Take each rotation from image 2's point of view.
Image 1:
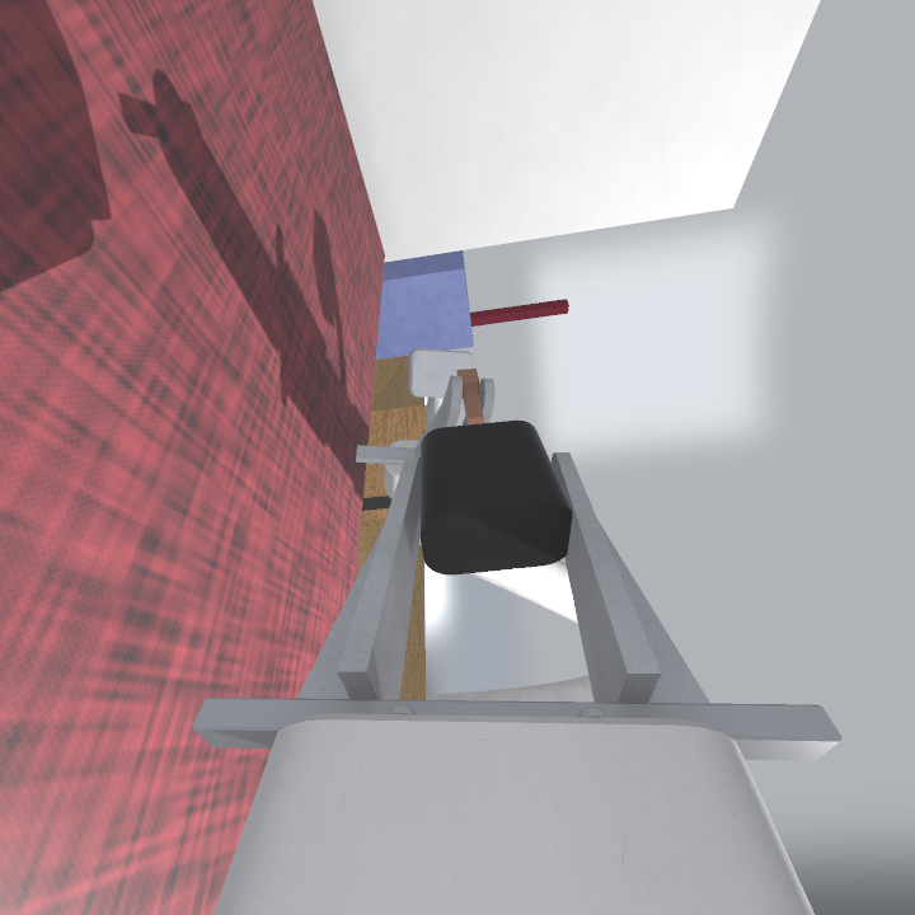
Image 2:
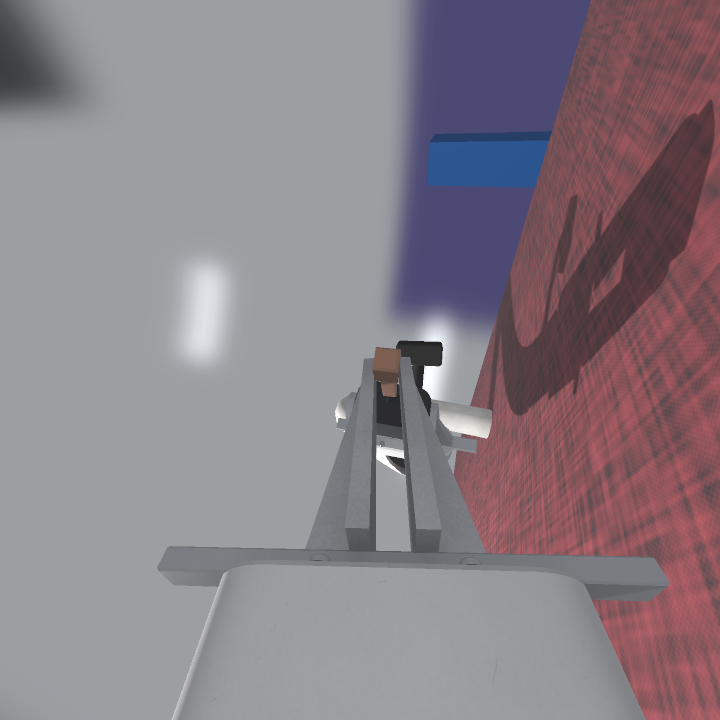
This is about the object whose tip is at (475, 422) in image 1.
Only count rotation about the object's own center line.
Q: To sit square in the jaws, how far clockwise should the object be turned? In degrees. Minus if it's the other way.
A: -9.1
